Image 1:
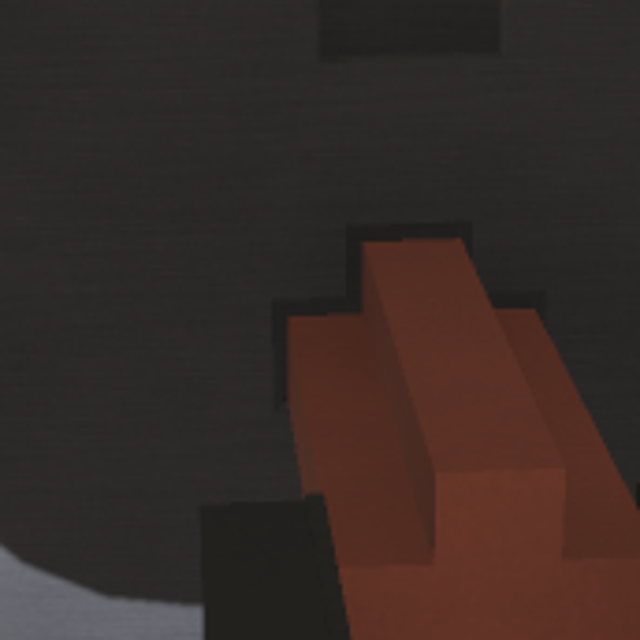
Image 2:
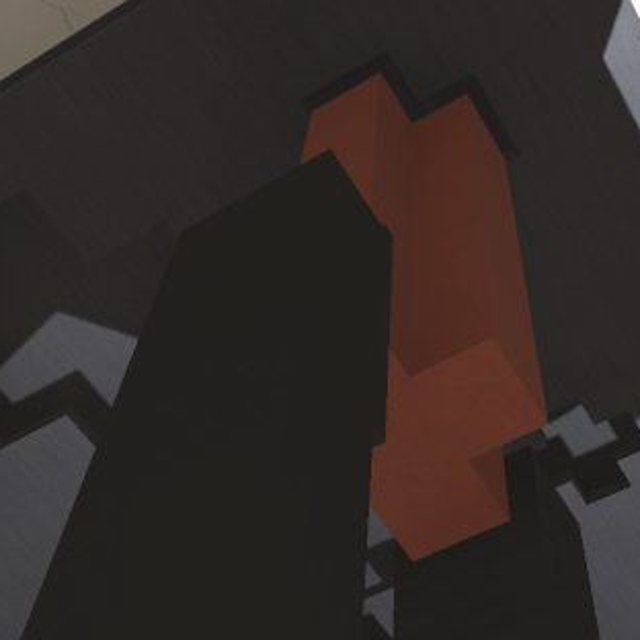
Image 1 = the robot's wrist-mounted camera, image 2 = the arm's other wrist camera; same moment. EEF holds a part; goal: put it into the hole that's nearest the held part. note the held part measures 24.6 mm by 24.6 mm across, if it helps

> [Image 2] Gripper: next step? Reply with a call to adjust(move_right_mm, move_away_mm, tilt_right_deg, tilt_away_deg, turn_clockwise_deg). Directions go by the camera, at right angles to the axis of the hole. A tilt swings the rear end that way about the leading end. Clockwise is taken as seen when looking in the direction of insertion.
adjust(0.2, -0.1, 0, 0, 0)
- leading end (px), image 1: (410, 357)
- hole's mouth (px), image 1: (408, 353)
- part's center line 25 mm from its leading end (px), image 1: (444, 458)
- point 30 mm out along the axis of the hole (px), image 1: (448, 476)
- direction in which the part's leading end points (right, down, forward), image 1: [-0.03, -0.36, 0.93]
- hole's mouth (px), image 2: (400, 167)
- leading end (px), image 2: (398, 174)
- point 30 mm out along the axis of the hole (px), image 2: (396, 284)
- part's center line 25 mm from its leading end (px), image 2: (394, 270)
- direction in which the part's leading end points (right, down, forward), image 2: [0.02, -0.51, 0.86]
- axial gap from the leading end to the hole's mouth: 1.8 mm
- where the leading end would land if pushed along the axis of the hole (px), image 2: (398, 168)
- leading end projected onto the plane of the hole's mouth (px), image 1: (408, 351)
